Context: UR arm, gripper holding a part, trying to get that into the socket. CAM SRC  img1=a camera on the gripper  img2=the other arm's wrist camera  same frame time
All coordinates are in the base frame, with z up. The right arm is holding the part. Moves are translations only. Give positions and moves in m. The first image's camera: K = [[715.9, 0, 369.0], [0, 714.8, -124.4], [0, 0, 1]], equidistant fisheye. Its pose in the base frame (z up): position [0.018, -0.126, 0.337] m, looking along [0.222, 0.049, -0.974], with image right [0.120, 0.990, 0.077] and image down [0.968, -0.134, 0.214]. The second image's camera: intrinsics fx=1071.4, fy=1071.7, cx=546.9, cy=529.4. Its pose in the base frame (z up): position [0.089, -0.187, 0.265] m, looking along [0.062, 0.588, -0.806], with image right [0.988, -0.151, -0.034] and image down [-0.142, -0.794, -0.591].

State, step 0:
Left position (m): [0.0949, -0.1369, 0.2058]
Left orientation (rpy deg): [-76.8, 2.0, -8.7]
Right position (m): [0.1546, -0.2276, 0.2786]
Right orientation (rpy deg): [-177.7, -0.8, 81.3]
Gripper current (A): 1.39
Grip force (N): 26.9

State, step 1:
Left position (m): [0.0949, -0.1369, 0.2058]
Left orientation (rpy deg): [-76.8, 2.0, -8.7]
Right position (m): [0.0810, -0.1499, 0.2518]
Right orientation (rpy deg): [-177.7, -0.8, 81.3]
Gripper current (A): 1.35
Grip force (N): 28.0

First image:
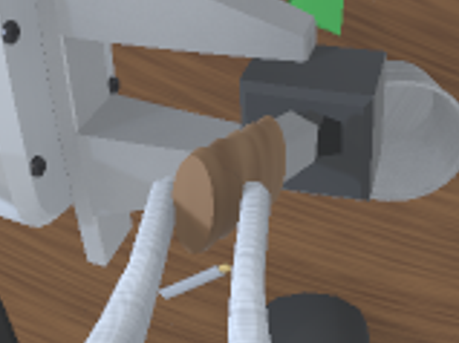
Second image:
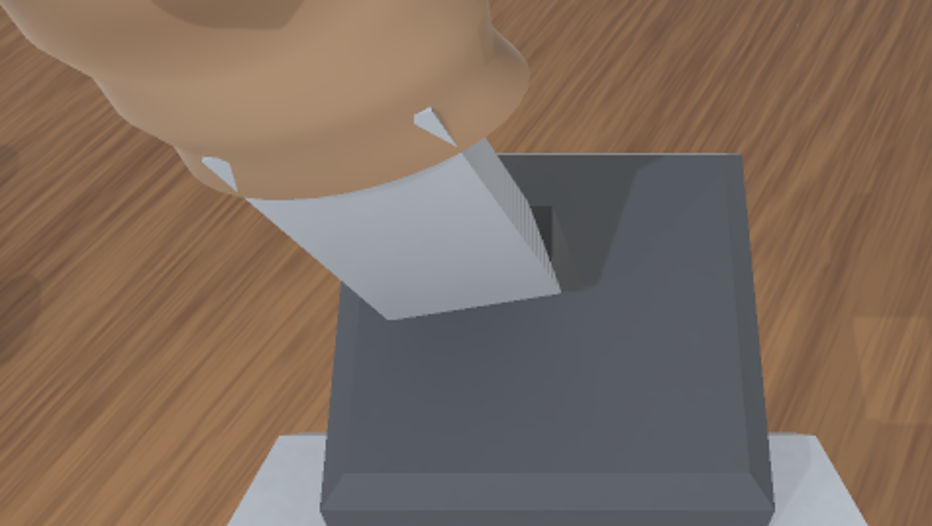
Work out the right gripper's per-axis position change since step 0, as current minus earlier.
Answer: [-0.0736, 0.0777, -0.0268]
